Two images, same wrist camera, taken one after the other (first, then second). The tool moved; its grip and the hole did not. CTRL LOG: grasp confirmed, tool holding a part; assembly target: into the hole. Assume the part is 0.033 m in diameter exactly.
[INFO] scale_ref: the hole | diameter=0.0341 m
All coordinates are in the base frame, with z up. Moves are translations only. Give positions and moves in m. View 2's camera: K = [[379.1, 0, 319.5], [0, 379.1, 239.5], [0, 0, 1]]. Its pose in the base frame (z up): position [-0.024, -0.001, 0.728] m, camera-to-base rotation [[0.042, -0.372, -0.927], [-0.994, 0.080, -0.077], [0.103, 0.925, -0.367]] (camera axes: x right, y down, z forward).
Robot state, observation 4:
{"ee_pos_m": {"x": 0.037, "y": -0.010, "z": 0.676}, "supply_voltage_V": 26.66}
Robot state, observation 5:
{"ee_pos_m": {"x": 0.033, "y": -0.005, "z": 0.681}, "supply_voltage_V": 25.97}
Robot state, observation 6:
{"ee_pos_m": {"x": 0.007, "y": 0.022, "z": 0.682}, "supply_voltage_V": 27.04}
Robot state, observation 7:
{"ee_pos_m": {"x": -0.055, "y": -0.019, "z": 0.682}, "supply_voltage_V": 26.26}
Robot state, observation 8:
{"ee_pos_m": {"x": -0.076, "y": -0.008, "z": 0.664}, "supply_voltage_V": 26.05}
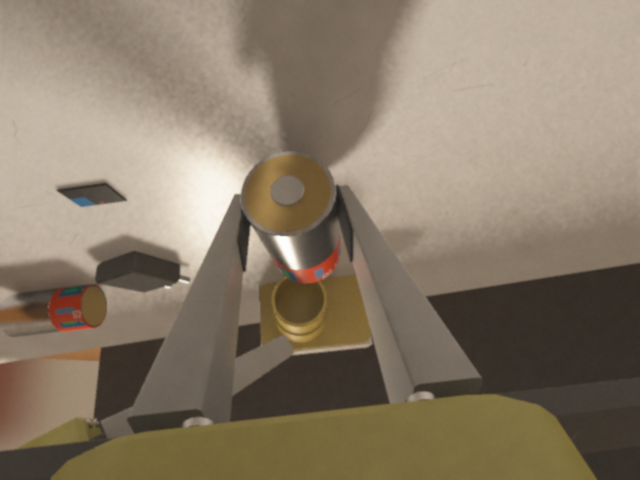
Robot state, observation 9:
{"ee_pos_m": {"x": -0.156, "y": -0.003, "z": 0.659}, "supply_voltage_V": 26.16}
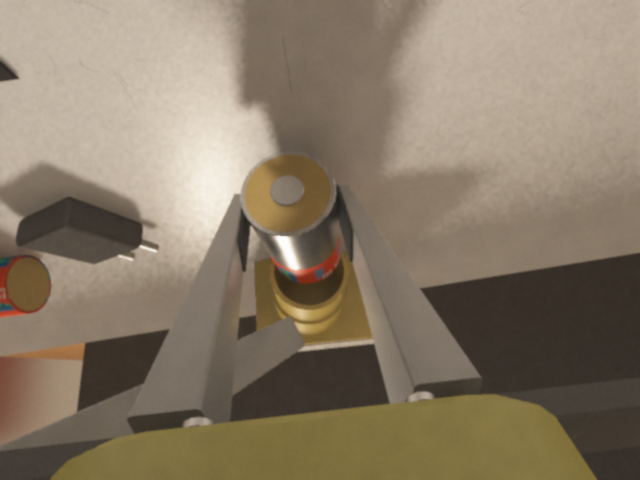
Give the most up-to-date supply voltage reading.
26.16 V
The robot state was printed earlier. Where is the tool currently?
{"x": -0.156, "y": -0.003, "z": 0.659}
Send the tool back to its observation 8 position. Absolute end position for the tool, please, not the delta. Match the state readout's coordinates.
{"x": -0.076, "y": -0.008, "z": 0.664}
